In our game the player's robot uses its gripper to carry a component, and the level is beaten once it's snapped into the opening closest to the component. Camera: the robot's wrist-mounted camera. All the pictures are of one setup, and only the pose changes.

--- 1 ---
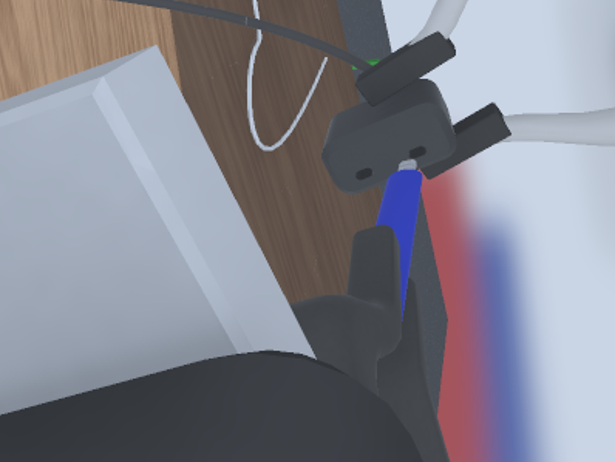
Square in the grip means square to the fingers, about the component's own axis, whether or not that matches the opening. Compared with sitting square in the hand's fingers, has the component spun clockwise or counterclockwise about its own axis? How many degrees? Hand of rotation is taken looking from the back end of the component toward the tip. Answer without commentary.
0.1° counterclockwise
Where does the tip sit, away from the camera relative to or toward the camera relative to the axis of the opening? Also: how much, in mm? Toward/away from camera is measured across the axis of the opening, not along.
2.3 mm toward
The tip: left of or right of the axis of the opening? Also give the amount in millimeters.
2.7 mm left
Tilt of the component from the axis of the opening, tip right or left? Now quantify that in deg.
7.7° right
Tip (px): (408,164)

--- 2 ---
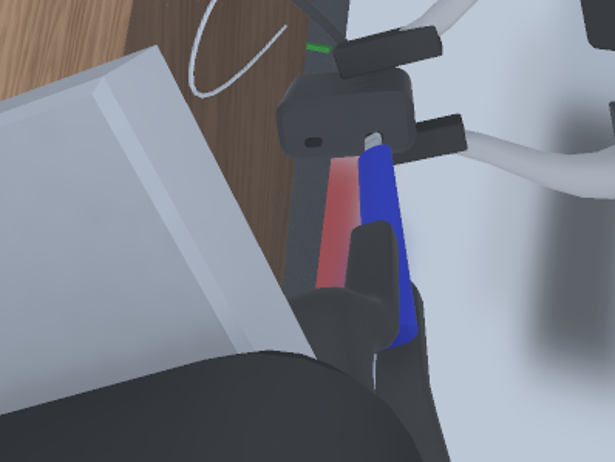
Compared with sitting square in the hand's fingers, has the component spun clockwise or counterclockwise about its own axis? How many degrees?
13.3° counterclockwise
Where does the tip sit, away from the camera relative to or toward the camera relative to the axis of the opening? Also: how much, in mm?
3.2 mm toward
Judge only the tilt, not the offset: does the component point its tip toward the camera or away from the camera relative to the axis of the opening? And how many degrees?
9.3° toward
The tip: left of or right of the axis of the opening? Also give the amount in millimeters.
0.4 mm left
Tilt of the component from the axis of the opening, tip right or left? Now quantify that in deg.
6.0° left
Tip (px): (372,138)

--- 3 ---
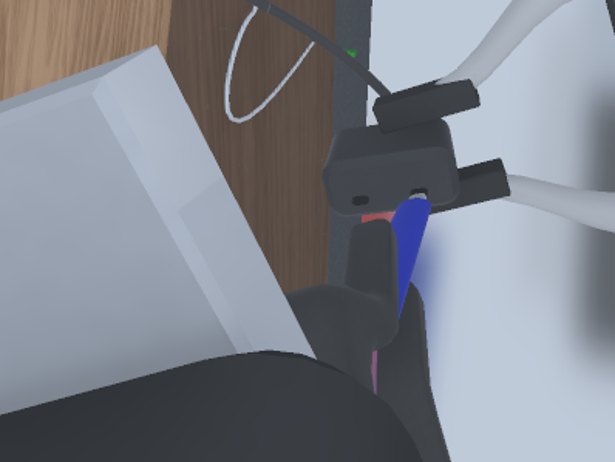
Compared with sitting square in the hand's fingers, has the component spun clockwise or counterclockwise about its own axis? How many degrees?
0.7° counterclockwise
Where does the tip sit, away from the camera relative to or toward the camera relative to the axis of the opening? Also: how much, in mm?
2.7 mm toward
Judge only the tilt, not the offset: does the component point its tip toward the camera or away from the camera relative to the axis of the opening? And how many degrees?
12.5° away
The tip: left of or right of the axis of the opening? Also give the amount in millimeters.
0.4 mm left
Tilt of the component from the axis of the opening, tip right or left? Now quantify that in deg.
8.8° right
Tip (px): (417,197)

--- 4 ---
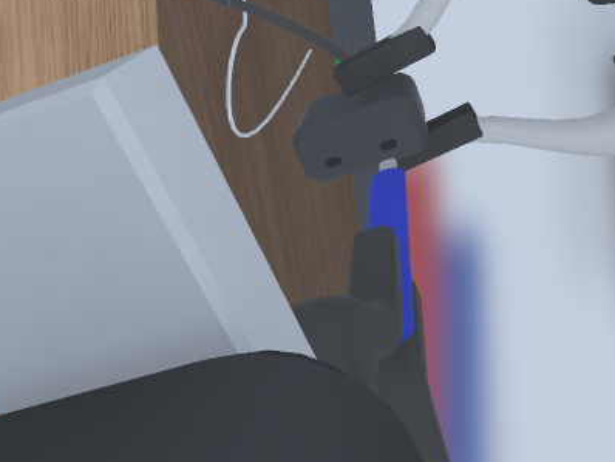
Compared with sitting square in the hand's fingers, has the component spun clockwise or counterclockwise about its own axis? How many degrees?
0.0°
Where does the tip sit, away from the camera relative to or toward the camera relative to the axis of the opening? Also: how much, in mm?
0.0 mm
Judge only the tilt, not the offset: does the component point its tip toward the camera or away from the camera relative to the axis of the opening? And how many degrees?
0.0°
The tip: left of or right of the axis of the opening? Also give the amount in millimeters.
0.0 mm
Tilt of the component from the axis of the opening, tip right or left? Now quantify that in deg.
0.0°
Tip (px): (388,163)

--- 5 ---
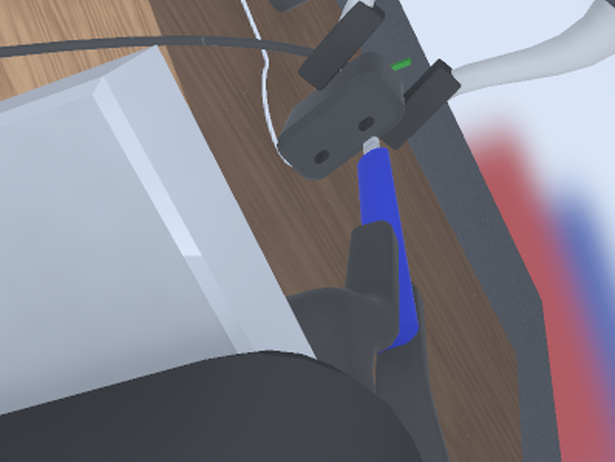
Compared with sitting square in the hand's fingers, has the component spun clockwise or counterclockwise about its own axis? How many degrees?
21.0° counterclockwise
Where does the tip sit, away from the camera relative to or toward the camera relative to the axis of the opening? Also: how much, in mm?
0.5 mm toward
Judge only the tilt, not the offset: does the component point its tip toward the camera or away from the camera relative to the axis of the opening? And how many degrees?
7.3° toward
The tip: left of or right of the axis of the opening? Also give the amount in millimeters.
1.7 mm right
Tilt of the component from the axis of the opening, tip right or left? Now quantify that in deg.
6.9° left
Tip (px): (370,142)

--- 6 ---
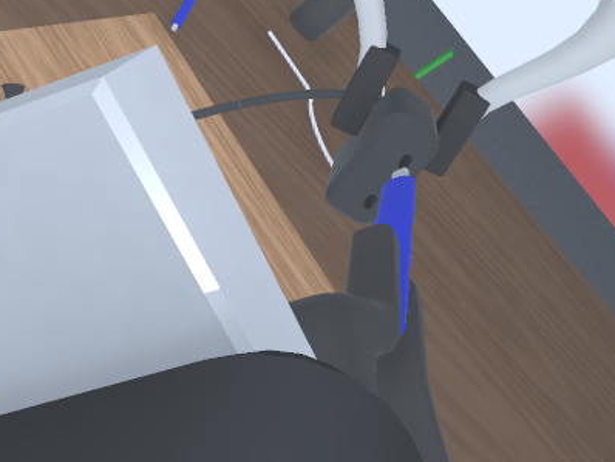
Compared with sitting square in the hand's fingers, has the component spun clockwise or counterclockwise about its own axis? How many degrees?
8.3° counterclockwise
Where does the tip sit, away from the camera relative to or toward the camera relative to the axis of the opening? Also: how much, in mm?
2.8 mm toward
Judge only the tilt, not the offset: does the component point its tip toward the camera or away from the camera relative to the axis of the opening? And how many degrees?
3.7° away
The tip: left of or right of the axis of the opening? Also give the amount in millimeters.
1.2 mm left
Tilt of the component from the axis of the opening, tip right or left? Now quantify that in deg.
3.7° right
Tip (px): (400,173)

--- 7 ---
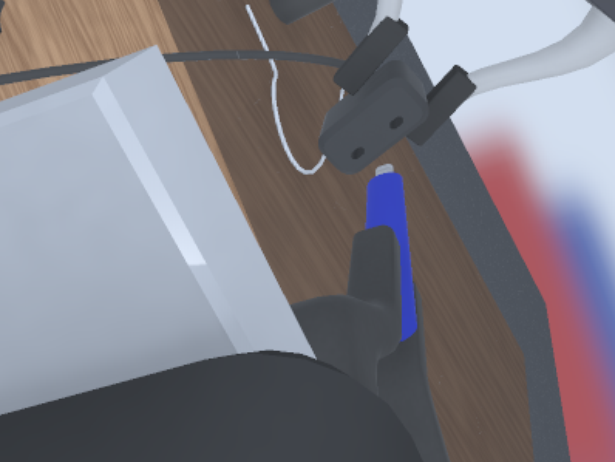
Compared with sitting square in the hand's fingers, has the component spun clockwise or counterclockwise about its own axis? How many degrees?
0.7° clockwise
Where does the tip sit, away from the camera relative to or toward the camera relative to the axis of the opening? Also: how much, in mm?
0.6 mm toward
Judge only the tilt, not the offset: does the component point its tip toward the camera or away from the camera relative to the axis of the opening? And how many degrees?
1.2° away
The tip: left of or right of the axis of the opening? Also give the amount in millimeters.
3.9 mm left
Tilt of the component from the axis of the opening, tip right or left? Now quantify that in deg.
0.6° left
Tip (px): (384,168)

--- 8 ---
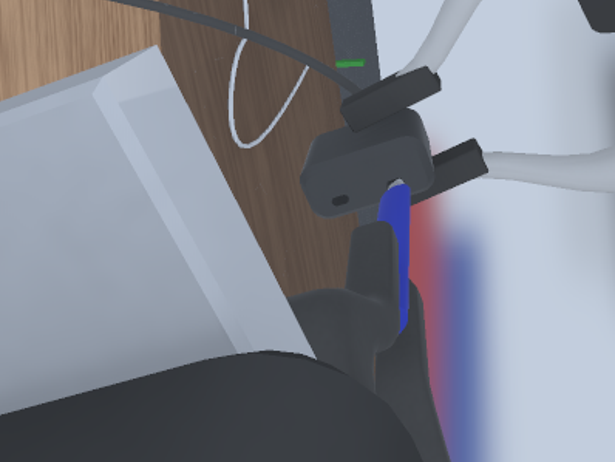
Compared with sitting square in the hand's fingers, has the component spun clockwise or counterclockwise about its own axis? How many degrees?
21.3° counterclockwise
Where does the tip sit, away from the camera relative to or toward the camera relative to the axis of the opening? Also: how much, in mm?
4.8 mm toward
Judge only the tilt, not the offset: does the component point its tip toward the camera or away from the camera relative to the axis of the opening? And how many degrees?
8.0° away
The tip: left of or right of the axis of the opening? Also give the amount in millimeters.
0.3 mm right
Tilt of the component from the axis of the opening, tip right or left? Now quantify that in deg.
2.5° right
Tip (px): (396,185)
